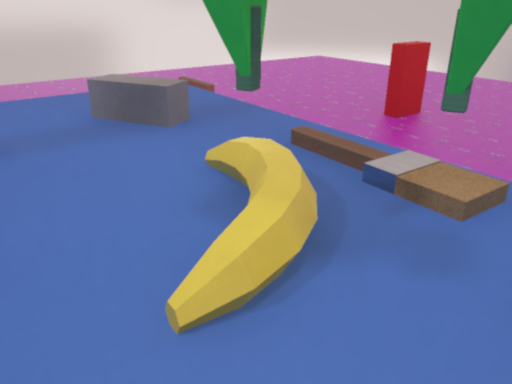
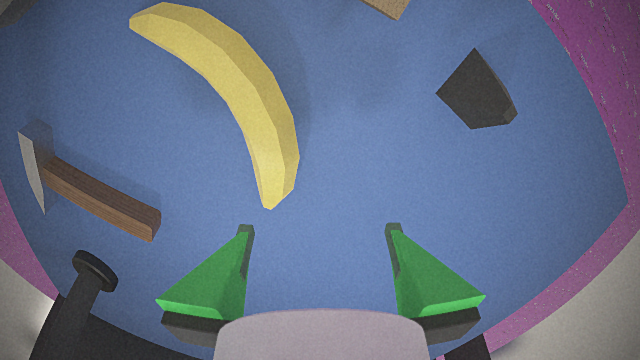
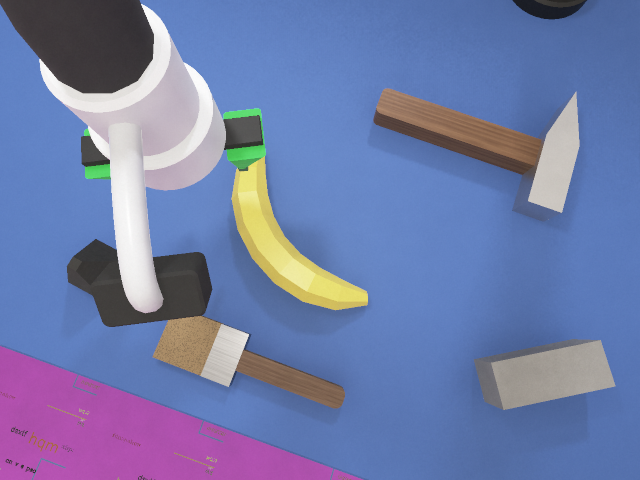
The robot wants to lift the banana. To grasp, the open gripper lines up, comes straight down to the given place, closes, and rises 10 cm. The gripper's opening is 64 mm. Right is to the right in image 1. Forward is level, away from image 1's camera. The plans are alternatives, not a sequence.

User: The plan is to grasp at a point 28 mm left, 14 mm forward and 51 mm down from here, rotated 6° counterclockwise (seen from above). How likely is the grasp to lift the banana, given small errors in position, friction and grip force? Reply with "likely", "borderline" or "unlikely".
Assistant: unlikely

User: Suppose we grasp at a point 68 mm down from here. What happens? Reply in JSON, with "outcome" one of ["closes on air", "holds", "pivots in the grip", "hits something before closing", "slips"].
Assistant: {"outcome": "hits something before closing"}

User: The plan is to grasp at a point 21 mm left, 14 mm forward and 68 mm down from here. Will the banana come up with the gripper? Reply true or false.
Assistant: true

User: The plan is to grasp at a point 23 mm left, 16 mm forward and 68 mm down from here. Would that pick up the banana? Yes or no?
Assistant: Yes

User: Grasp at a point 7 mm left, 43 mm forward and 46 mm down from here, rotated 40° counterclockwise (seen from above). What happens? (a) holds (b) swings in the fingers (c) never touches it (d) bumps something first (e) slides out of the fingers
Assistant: c

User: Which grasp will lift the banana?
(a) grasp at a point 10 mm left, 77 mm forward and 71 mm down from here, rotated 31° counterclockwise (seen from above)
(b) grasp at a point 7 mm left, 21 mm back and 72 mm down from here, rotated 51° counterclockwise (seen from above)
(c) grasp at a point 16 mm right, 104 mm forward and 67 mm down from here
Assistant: (a)

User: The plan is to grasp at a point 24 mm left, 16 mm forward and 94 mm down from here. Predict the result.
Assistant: A finger hits the table on the way in.

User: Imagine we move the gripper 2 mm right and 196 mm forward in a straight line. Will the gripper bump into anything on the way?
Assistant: No

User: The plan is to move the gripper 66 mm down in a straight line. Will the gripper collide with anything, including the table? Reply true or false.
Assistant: true

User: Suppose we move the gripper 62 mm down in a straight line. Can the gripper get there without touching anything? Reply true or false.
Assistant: false
